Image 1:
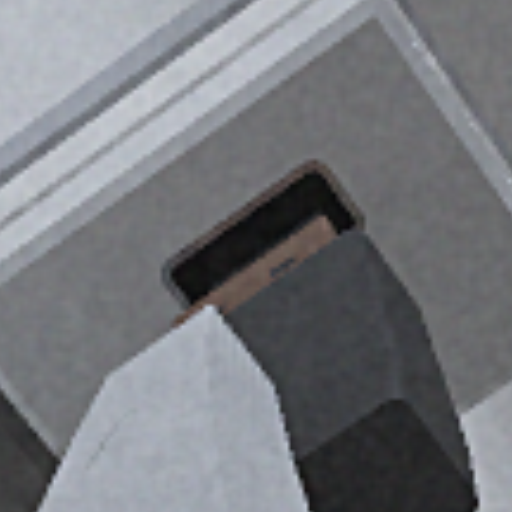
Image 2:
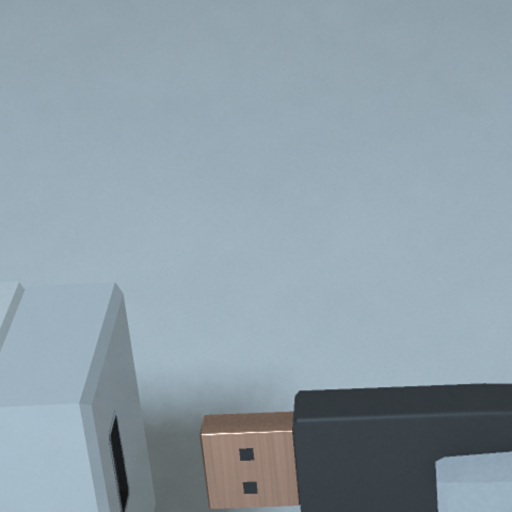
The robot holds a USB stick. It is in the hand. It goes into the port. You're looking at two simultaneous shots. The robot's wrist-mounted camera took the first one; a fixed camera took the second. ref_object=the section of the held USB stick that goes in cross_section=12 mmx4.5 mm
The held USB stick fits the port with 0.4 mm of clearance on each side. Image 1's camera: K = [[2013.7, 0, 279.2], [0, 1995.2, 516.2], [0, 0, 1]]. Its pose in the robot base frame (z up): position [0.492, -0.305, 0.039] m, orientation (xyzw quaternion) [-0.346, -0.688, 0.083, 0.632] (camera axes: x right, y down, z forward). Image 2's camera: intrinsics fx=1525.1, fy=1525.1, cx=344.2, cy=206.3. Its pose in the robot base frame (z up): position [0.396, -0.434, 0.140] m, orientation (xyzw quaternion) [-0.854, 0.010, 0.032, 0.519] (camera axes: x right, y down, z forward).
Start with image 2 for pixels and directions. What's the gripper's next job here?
It's lined up and straight, so guide it straight in.
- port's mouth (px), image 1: (262, 249)
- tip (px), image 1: (266, 294)
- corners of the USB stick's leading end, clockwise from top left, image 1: (170, 320), (322, 213), (363, 269), (211, 373)
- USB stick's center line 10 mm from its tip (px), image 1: (270, 340)
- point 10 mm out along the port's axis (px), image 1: (267, 287)
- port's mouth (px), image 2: (119, 465)
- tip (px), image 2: (205, 462)
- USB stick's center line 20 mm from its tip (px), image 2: (360, 456)
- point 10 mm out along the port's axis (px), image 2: (196, 461)
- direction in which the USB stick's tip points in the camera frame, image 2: [-1.00, 0.05, 0.04]
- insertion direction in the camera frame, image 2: [-1.00, 0.05, 0.04]
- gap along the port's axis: 11 mm
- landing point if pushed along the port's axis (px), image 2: (119, 465)
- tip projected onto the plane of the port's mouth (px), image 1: (261, 251)
